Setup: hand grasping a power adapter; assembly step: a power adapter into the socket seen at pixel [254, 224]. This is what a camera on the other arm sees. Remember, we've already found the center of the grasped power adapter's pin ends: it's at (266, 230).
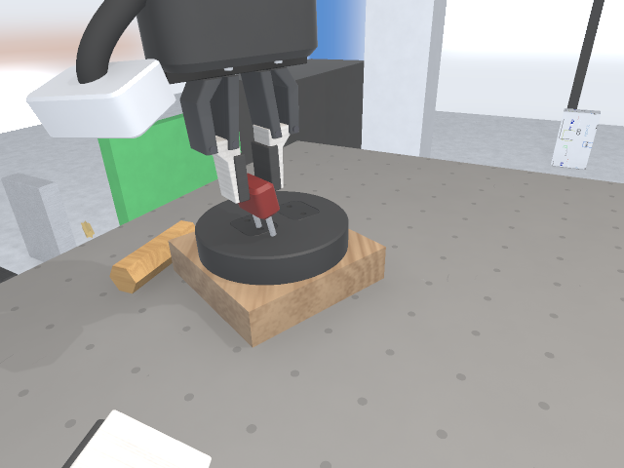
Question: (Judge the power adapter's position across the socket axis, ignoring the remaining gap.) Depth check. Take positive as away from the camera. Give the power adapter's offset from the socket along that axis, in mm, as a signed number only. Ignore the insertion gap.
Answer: -13.6
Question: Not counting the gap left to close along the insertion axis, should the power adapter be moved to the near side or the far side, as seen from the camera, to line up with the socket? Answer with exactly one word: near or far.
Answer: far
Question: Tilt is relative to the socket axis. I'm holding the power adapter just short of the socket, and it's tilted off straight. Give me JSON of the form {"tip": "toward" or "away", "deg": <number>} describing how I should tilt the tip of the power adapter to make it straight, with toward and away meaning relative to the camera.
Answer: {"tip": "toward", "deg": 5}
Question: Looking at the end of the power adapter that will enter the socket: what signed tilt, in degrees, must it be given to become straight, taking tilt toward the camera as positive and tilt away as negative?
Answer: 5°
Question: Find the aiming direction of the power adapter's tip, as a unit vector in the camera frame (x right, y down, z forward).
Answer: [0.19, 0.81, 0.55]
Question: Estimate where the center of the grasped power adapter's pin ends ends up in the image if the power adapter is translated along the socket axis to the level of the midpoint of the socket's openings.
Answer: (266, 231)
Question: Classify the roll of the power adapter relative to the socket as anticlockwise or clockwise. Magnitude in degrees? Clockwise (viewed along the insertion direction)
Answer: 0°
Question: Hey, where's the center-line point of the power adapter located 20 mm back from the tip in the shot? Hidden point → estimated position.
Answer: (259, 208)
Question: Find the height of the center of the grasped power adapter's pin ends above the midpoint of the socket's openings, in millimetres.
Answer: 0.7
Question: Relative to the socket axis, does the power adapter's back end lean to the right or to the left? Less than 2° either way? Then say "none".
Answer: left
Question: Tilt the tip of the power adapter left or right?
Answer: Left
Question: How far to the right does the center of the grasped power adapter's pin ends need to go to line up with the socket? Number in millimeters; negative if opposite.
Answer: -8.8
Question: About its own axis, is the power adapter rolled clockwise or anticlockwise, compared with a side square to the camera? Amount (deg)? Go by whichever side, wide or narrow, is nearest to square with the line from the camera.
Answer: 26° anticlockwise
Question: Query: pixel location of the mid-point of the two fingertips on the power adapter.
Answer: (252, 191)
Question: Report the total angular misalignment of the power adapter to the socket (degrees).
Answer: 12
